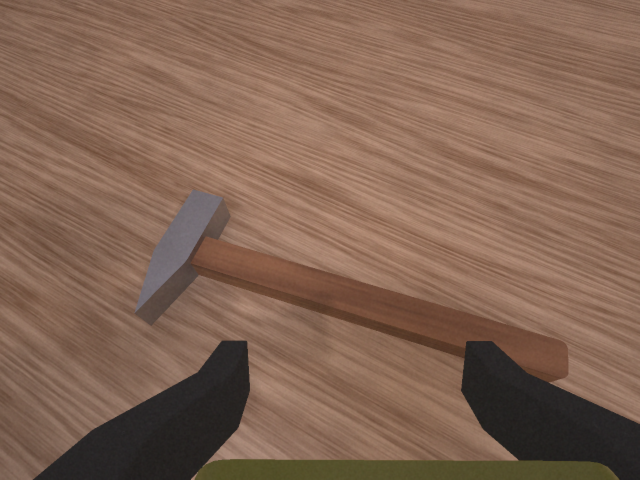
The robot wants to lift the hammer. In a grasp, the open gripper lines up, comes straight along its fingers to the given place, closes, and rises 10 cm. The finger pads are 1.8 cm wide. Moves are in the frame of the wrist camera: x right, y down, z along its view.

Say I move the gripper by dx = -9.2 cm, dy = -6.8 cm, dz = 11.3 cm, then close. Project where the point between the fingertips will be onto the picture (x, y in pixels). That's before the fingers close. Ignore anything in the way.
(191, 196)

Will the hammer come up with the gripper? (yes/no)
no
